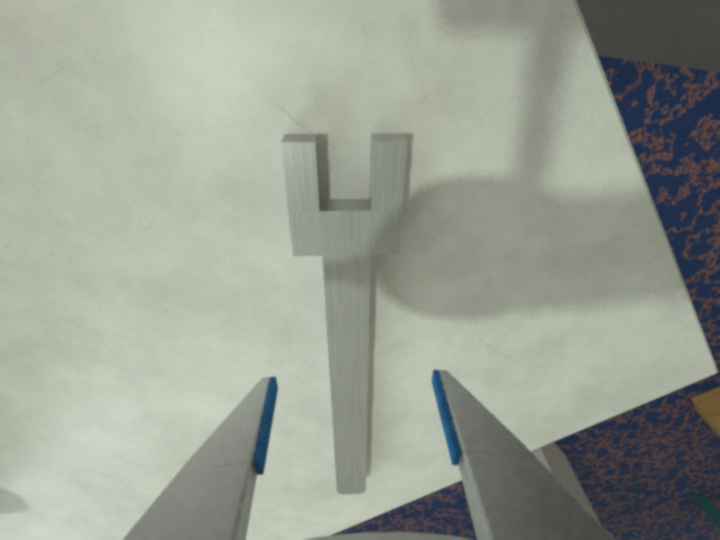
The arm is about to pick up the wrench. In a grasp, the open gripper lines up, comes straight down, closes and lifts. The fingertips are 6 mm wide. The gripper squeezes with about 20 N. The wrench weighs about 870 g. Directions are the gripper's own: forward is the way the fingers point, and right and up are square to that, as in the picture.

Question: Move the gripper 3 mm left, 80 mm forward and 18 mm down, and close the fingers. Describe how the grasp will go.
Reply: It swings in the fingers, since they grip too far from its center of mass.

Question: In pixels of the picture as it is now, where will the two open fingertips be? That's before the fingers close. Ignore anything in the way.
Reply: (297, 287) and (395, 283)

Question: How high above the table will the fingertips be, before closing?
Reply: 8 mm

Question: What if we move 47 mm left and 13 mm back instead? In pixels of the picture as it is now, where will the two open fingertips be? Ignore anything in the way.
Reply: (119, 421) and (291, 413)

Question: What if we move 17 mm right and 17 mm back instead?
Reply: (327, 422) and (498, 414)
